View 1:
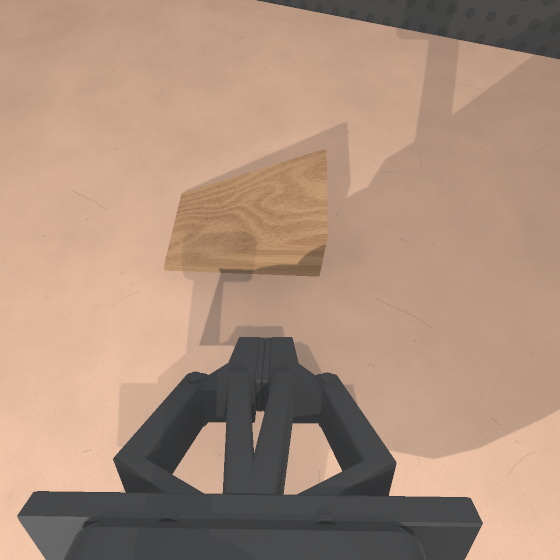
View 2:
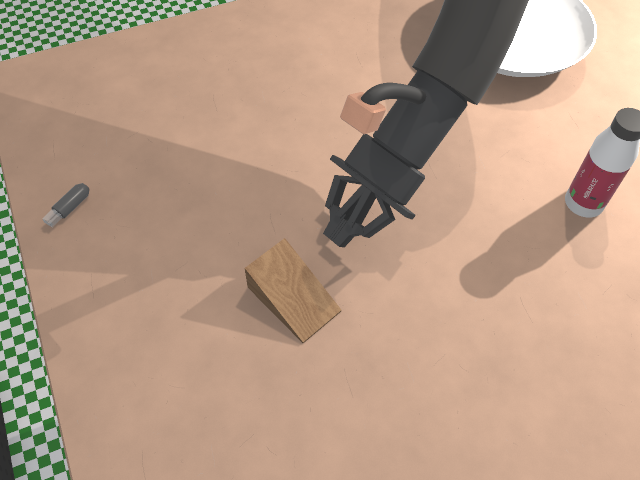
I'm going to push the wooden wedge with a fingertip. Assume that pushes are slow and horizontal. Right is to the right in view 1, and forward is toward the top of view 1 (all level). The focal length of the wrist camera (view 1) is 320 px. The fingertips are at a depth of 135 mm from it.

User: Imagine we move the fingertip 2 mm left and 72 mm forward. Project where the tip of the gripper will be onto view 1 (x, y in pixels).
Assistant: (264, 214)

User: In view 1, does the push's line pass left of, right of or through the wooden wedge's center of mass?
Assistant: Through it

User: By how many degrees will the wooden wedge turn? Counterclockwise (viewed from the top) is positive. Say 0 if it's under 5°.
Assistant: 0

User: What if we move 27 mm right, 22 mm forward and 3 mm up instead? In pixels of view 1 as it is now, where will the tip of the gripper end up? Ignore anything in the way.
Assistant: (327, 299)

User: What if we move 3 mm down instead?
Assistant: (266, 353)
